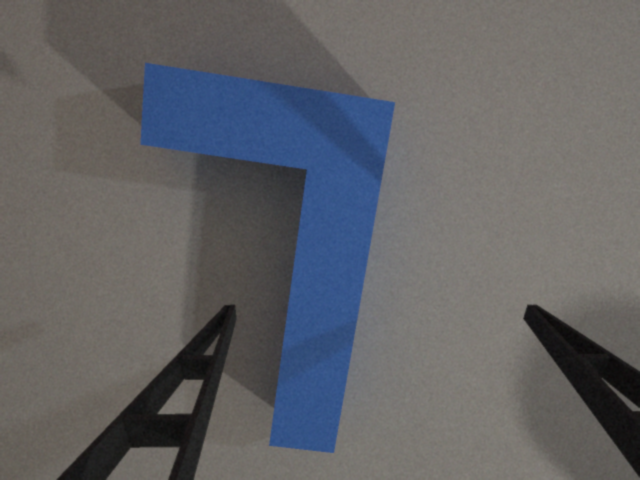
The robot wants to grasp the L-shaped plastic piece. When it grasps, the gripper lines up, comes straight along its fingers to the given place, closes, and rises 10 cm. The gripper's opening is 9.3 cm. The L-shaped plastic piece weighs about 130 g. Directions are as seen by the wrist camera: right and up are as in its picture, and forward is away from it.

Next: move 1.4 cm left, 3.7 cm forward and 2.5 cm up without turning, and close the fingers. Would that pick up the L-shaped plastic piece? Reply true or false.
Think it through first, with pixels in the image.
Open fingertips: (221, 235) and (445, 235)
Their height above the table: 1.0 cm
Way in: clear.
The fingers overlap it by 1.6 cm from their tips.
Width at the pads: 2.8 cm
Once gripped, the pads press on it about 5° from head-on.
Weight: about 130 g
Center of mass: (300, 235)
The pads can hold that.
Answer: true
